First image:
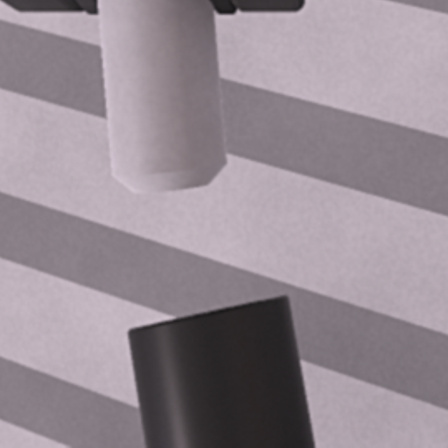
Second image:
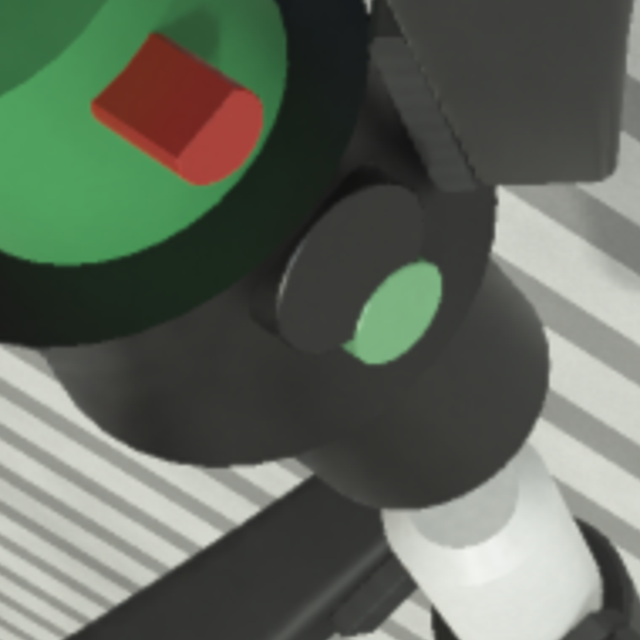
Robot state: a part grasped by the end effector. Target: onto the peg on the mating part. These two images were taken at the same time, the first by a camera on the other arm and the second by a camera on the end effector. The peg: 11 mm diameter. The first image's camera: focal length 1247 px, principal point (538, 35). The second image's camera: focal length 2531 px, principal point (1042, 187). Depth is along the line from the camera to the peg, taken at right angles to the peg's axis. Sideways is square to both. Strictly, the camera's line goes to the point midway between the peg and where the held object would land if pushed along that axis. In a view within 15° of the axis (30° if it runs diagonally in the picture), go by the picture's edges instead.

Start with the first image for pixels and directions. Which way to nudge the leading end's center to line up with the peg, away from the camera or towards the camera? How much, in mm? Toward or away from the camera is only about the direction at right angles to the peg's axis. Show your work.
The first image: leading end at (209, 311), peg at (172, 188)
The second image: leading end at (424, 384), peg at (462, 494)
Let g be the gap along the axis, d the offset away from the first image's camera, and s the offset to the right in the first image
s ≈ 2.5 mm
In the first image it looks 12.7 mm out along the axis: 1.0 g - 0.06 d = 12.7
In the second image it looks 1.4 mm across the axis (right is positive): 0.99 d + 0.14 s = 1.4
Solving: g = 12.8 mm, d = 1.1 mm
So: towards, 1.1 mm

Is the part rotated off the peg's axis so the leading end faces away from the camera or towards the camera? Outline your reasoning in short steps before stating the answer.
Leading end at (209, 311)
10 mm back along its center line: (226, 411)
If it were straight, that would be at (217, 411)
The difference has a component of 3.6 px towards the camera
At about 2.38 px/mm, that's 3.6 / 2.38 = 1.5 mm
Its rear end leans asin(1.5 / 10) = 9° that way, so its leading end points away from the camera
So: away

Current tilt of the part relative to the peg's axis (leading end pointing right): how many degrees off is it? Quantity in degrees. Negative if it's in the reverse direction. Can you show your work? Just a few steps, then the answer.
Leading end at (209, 311)
10 mm back along its center line: (226, 411)
If it were straight, that would be at (217, 411)
The difference has a component of 8.1 px right
At about 10.41 px/mm, that's 8.1 / 10.41 = 0.8 mm
Its rear end leans asin(0.8 / 10) = 5° that way, so its leading end points left
So: -5

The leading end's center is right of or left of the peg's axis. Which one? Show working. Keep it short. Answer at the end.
Leading end at (209, 311), peg at (172, 188)
Gap along the axis ≈ 12.8 mm
Pushed straight on, it lands at (198, 184)
Its miss has a component of 26.4 px right
Scale that way ≈ 10.39 px/mm
Offset = 26.4 / 10.39 = 2.5 mm
So: right
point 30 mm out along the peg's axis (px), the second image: (355, 321)
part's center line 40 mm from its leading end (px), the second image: (99, 84)
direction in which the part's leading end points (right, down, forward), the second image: [0.15, 0.42, 0.90]
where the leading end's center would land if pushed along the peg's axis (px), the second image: (464, 453)

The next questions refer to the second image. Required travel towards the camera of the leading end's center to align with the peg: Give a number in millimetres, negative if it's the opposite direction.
2.4

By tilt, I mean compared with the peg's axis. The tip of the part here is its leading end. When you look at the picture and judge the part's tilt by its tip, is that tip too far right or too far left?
The tip is too far right.

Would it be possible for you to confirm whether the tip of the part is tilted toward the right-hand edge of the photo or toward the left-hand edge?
It is tilted toward the right-hand edge.
